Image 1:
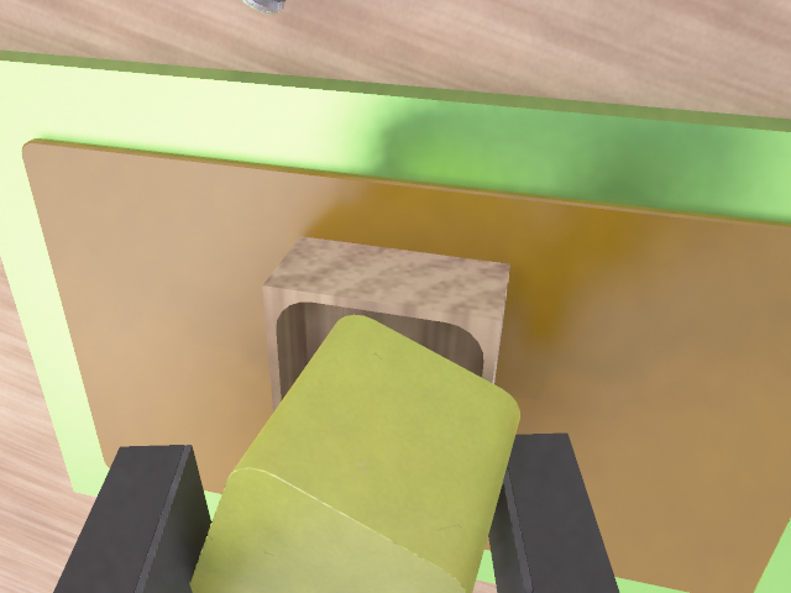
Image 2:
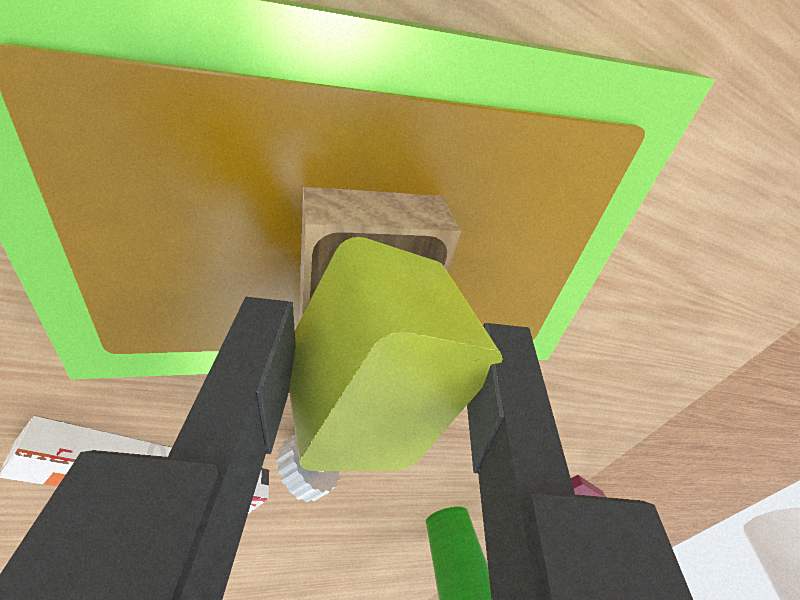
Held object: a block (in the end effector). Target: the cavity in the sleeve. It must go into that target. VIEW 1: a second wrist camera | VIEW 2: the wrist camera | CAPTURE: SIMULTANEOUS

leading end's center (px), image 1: [387, 438]
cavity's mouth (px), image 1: [375, 423]
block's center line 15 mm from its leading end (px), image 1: [353, 508]
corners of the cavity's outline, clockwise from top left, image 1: [273, 296], [487, 328], [462, 532], [288, 496]
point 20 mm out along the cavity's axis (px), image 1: [341, 514]
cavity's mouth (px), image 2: [373, 305]
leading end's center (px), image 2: [364, 315]
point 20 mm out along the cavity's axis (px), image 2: [386, 362]
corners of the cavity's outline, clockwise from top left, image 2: [313, 231], [452, 236], [416, 358], [306, 362]
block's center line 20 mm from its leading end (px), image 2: [385, 372]
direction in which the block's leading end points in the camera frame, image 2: [-0.30, -0.63, 0.72]
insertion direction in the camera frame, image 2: [-0.20, -0.66, 0.72]
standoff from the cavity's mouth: 3 mm
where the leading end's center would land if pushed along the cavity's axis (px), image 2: [362, 306]
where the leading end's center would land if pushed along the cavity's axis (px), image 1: [392, 424]
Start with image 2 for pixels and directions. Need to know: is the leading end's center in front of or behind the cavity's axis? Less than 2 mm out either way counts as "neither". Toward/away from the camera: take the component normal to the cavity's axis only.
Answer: neither
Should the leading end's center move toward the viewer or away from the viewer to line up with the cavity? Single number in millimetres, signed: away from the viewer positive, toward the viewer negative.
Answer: 0
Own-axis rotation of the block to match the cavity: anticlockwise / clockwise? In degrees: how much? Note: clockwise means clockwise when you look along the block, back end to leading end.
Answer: 20.4° anticlockwise
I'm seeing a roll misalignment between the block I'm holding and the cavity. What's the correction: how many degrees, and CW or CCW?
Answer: 20.4° CCW
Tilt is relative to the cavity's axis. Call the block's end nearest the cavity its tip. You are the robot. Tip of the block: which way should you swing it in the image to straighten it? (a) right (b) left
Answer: a
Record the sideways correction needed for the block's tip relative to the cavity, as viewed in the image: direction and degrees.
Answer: Right, 6.4°
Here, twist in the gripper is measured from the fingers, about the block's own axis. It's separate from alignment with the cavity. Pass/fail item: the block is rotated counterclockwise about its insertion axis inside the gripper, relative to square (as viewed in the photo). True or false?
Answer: False
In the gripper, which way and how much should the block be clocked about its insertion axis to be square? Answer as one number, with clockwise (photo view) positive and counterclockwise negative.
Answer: -23.4°
